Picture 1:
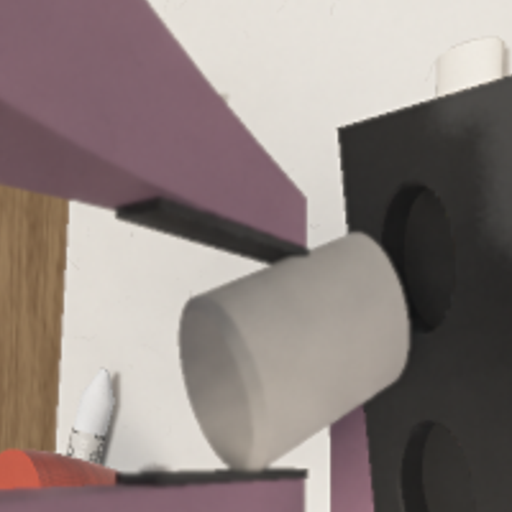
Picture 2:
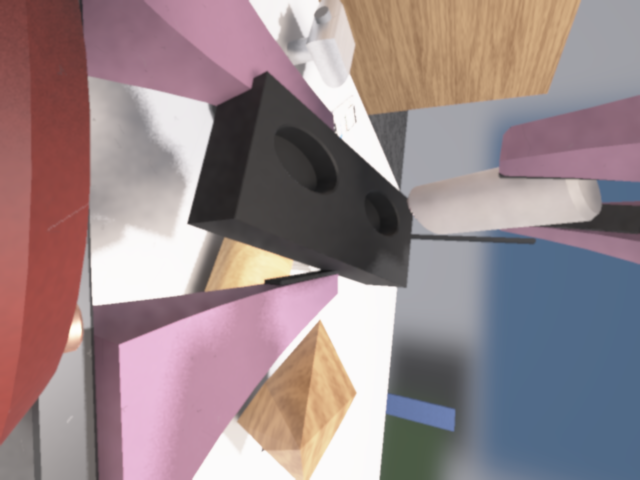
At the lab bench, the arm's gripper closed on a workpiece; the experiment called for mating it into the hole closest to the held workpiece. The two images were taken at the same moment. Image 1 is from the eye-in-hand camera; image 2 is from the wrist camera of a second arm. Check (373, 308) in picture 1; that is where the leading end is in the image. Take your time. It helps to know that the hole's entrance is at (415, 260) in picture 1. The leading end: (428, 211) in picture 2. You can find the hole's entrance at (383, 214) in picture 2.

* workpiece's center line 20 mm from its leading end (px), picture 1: (283, 356)
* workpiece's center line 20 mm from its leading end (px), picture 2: (514, 197)
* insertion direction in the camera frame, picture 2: [-0.78, 0.03, 0.63]
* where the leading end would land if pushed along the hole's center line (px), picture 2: (372, 216)
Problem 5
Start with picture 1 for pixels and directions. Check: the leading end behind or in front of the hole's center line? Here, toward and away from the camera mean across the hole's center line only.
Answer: in front
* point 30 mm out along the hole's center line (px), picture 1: (284, 267)
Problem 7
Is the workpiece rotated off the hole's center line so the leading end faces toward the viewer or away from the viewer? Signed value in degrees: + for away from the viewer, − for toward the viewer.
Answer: 1
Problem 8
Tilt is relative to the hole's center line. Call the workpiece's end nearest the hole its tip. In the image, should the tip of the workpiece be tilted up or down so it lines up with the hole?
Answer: down
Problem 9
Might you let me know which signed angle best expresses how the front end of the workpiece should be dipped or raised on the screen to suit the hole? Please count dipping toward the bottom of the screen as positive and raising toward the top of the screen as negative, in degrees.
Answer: +12°
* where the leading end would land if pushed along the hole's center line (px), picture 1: (435, 300)
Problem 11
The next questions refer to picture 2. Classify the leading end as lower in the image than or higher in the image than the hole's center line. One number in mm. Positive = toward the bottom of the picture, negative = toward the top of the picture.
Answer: 0.3
